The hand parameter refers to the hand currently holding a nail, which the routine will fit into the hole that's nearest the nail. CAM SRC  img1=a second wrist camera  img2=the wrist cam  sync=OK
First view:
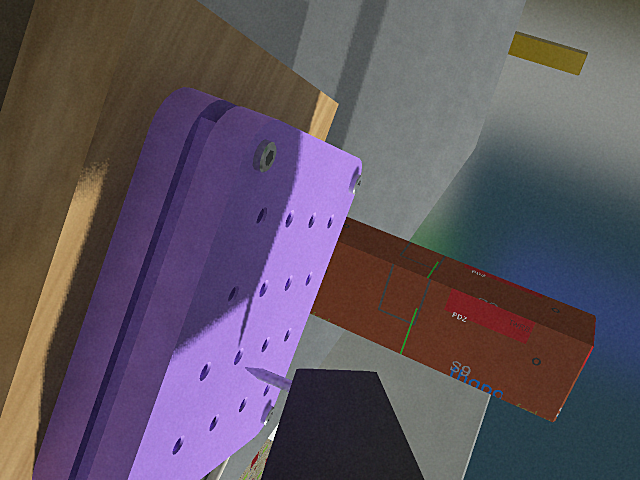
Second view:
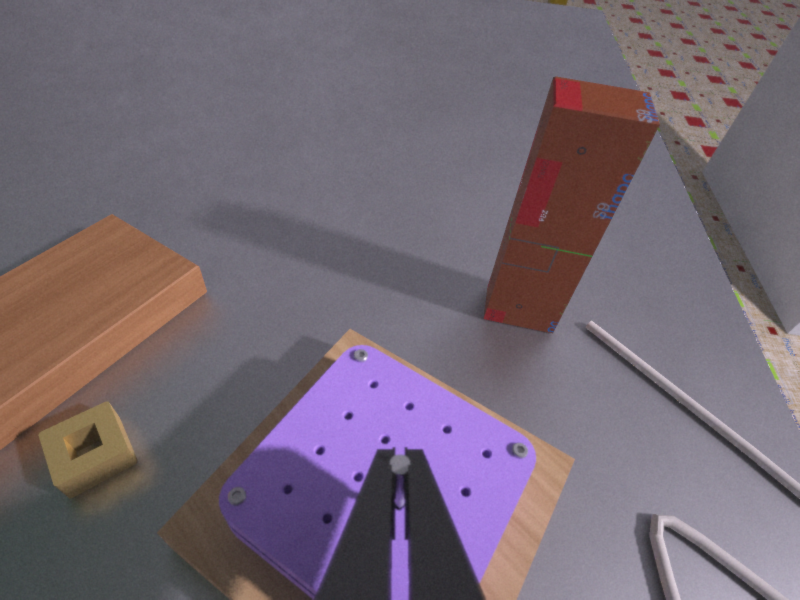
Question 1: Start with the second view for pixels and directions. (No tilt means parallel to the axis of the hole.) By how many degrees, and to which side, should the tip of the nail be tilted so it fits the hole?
4.7° to the left
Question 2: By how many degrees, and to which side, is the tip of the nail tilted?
4.7° to the right
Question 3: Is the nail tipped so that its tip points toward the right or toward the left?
Its tip points toward the right.
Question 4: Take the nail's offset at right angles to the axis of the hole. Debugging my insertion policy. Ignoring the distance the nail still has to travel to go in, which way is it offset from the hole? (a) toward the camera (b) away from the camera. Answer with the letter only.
a
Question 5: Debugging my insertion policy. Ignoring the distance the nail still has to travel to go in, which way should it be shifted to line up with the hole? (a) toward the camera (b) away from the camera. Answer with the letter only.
b
